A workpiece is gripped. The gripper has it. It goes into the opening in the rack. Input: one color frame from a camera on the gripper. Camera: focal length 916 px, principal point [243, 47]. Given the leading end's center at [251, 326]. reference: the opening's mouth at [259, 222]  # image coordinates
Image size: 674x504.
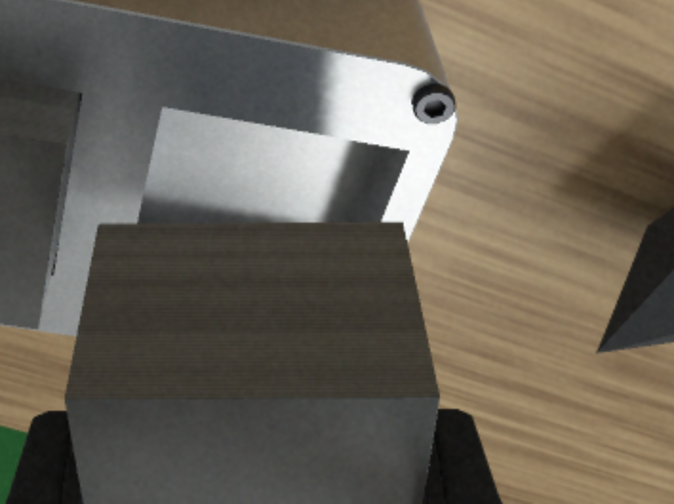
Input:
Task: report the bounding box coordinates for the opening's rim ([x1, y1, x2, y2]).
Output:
[123, 107, 410, 319]

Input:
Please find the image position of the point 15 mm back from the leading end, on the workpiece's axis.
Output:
[252, 423]

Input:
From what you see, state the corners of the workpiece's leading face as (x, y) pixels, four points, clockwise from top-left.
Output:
[98, 223], [403, 221], [381, 414], [122, 415]

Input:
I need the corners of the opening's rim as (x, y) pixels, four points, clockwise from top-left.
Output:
[162, 107], [410, 150], [341, 319], [123, 286]

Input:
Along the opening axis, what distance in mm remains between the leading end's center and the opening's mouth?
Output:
26.1 mm

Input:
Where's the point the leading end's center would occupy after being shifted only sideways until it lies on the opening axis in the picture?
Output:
[263, 352]

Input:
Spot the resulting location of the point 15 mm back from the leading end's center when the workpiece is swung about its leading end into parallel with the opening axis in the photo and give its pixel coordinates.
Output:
[253, 423]

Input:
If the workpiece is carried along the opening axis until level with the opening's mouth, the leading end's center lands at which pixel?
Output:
[249, 197]

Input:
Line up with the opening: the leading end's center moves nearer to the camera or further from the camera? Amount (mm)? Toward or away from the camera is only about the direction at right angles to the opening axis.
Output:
further, 5.3 mm

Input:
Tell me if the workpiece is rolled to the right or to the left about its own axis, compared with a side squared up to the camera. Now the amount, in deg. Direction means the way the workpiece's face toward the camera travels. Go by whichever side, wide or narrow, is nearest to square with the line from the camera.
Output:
0°

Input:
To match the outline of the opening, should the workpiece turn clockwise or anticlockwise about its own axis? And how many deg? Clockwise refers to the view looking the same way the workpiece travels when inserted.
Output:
clockwise, 13°

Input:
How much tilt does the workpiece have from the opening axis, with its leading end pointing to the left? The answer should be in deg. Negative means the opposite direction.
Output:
0

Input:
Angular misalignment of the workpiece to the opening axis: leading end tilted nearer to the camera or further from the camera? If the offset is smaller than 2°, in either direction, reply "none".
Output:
none
